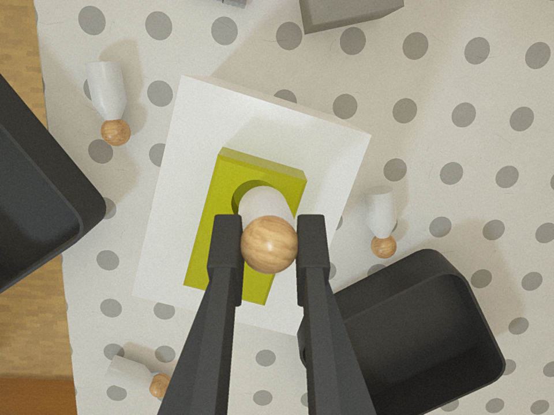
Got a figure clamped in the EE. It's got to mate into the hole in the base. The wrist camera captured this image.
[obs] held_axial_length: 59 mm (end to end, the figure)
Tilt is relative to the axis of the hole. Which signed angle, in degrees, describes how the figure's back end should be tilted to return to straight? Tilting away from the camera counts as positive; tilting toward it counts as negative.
+4°
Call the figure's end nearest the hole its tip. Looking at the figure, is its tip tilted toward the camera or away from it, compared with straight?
away
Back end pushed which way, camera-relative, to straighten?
Away from the camera.
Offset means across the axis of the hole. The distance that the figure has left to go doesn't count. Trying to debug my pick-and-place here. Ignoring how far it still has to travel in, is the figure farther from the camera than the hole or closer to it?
Farther
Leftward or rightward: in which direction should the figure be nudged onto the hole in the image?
Leftward
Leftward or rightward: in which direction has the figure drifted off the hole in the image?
Rightward
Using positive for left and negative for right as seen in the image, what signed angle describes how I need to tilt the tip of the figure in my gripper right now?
-3°
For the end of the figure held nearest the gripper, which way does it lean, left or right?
right
